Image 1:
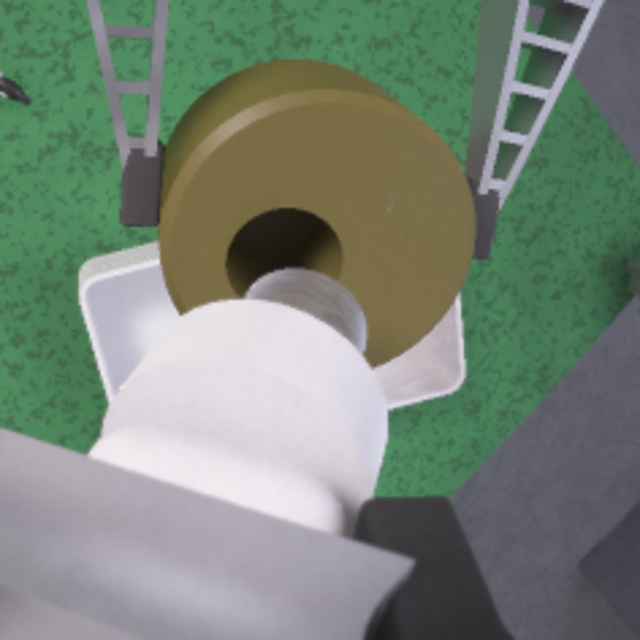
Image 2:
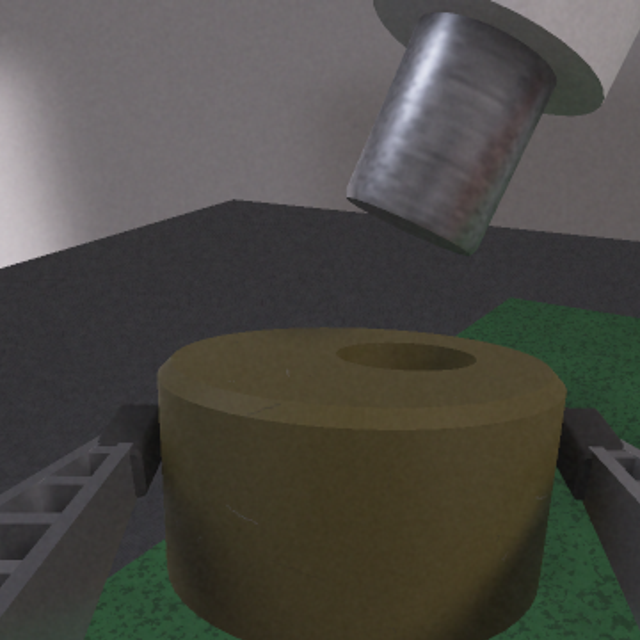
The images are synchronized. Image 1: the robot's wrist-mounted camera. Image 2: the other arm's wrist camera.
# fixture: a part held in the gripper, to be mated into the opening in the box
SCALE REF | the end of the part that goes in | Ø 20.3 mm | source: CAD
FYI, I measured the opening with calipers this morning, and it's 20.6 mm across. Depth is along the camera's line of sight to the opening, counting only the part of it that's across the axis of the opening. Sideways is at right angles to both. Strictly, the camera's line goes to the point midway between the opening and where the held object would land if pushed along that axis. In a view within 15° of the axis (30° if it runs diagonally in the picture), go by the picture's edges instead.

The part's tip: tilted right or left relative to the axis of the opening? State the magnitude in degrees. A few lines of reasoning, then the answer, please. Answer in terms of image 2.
Tip at (408, 227)
20 mm back along its center line: (472, 85)
If it were straight, that would be at (418, 69)
The difference has a component of 56.0 px right
At about 7.53 px/mm, that's 56.0 / 7.53 = 7.4 mm
Its tail end leans asin(7.4 / 20) = 22° that way, so its tip points left
Final answer: left, 22 degrees
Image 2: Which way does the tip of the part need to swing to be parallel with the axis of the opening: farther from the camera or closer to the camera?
farther
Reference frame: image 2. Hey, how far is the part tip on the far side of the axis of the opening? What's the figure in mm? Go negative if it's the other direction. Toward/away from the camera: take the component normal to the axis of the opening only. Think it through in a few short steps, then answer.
Image 2: tip at (408, 227), opening at (405, 355)
Image 1: tip at (303, 324), opening at (284, 262)
Let g be the gap along the axis, d the offset away from image 2's camera, and s the offset to the right in image 2
s ≈ -0.8 mm
In image 2 it looks 18.0 mm out along the axis: 0.98 g + 0.19 d = 18.0
In image 1 it looks 10.1 mm out along the axis: 0.44 g + 0.75 d - 0.49 s = 10.1
Solving: g = 17.9 mm, d = 2.4 mm
Final answer: 2.4
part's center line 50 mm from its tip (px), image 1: (195, 551)
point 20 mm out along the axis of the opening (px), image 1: (304, 317)
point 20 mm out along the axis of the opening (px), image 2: (415, 211)
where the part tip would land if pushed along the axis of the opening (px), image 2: (400, 352)
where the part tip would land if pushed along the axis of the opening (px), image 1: (286, 275)
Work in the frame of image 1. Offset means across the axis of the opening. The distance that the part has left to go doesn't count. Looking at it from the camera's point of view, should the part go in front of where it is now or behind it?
front
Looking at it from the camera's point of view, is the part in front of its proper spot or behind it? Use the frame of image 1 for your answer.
behind
